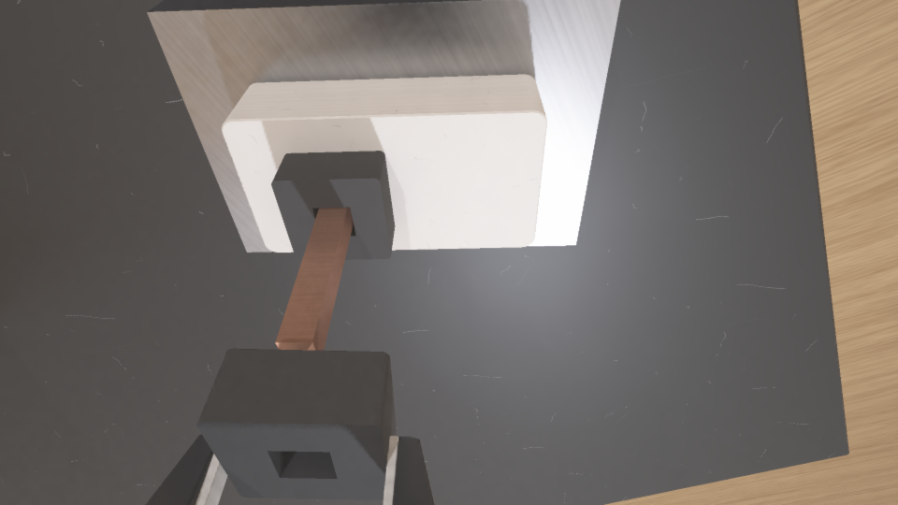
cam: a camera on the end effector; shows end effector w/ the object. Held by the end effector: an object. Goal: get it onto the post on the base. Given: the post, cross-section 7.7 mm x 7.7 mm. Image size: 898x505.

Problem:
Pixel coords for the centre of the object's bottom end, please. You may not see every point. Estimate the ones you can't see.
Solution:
(319, 393)
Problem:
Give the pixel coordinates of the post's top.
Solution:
(297, 358)
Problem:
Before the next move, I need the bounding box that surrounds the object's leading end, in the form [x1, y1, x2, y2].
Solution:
[224, 347, 396, 431]
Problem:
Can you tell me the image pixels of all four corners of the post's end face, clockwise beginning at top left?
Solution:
(280, 350), (307, 349), (313, 365), (287, 366)
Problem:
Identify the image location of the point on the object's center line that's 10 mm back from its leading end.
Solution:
(308, 444)
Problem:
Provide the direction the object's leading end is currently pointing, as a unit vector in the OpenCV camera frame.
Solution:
[0.00, -0.67, 0.74]
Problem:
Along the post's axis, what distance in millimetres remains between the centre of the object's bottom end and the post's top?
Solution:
9.7 mm
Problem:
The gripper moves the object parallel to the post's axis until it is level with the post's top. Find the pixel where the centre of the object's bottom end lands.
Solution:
(329, 351)
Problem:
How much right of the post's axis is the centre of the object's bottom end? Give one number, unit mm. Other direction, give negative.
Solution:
5.9
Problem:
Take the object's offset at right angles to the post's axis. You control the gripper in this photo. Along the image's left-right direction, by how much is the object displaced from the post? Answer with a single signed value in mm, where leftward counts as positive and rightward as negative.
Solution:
-5.9 mm
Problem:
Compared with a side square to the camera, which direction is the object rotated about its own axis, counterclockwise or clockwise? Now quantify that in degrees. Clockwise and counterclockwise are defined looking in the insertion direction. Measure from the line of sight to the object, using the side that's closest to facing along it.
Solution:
counterclockwise, 15°
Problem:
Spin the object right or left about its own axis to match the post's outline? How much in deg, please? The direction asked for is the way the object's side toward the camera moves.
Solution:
left, 4°
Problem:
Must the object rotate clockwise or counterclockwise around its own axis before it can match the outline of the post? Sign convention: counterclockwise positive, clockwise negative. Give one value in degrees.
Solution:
4
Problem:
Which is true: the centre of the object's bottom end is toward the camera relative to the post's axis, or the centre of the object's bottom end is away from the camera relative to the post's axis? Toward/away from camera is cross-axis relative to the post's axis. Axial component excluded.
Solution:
toward
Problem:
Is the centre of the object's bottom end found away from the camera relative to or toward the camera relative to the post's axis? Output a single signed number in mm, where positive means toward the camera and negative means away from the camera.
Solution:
4.2
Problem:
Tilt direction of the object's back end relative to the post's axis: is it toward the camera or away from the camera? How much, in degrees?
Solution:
0°
